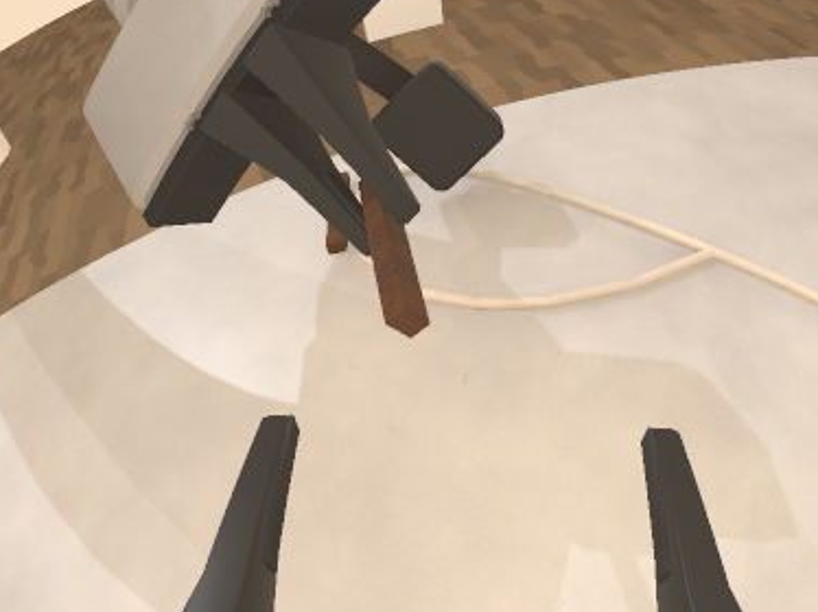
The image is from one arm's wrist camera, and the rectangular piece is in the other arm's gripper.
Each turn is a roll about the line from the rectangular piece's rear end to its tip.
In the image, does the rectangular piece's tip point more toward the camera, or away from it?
toward
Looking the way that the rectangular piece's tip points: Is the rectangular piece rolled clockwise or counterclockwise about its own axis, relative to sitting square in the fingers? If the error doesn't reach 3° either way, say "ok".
counterclockwise
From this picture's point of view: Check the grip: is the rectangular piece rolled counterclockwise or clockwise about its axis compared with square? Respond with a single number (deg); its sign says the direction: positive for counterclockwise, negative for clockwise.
-7
